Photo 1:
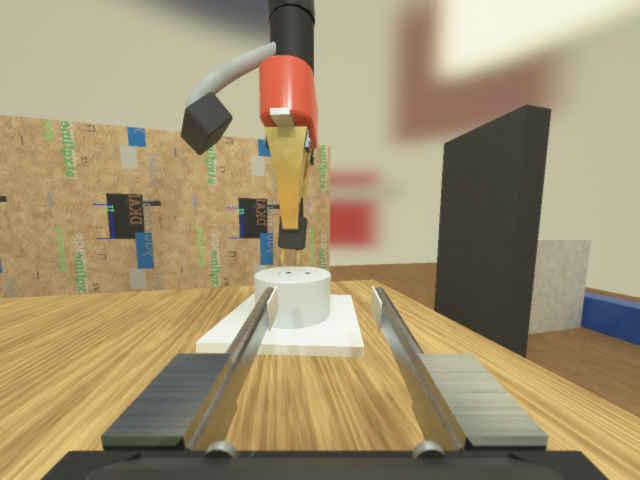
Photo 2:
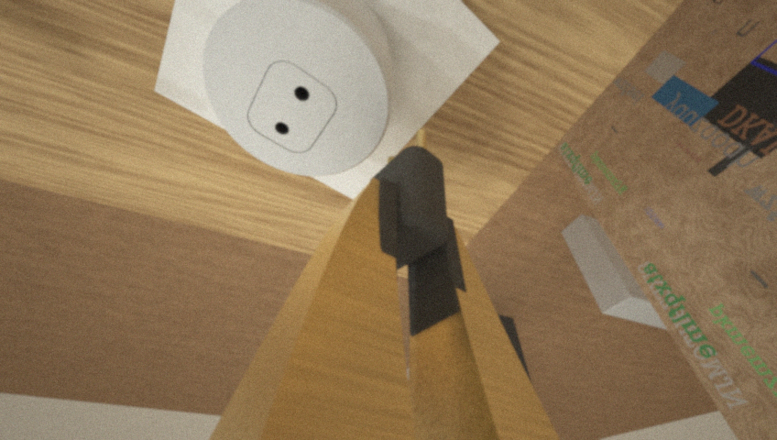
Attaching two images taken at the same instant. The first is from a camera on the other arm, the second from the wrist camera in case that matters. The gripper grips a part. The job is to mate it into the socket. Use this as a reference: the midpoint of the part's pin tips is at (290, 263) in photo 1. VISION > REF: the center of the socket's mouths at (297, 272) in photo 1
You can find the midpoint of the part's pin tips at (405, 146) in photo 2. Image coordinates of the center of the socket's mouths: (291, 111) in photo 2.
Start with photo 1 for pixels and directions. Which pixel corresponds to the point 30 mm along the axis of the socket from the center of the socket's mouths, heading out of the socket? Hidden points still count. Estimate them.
(297, 242)
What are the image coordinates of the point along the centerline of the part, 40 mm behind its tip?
(292, 230)
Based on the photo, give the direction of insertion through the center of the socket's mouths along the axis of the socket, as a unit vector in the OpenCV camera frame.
[-0.01, 0.99, 0.10]
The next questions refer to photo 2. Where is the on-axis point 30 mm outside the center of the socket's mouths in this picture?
(271, 152)
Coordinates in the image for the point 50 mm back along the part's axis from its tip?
(401, 234)
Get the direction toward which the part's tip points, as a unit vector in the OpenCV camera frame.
[0.06, -0.75, 0.65]
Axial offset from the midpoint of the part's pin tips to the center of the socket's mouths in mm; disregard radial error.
1.1 mm
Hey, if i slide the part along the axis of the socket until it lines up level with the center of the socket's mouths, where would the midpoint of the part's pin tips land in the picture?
(405, 145)
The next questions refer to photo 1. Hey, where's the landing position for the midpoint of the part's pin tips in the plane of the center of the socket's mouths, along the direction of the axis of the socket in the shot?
(290, 264)
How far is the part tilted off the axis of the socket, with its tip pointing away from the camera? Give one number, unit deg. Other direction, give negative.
1
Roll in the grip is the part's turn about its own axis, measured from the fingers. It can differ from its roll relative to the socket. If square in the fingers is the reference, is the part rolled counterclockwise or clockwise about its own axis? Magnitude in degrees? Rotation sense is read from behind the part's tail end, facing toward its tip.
clockwise, 3°
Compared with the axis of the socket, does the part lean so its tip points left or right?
left
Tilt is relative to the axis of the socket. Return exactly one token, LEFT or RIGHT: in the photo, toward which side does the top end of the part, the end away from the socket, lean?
RIGHT
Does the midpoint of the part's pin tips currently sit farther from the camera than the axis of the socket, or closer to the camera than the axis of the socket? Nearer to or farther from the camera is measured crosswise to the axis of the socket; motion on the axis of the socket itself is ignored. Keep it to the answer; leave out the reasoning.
farther
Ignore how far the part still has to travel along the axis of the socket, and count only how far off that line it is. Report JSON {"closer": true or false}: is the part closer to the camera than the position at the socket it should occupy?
{"closer": false}
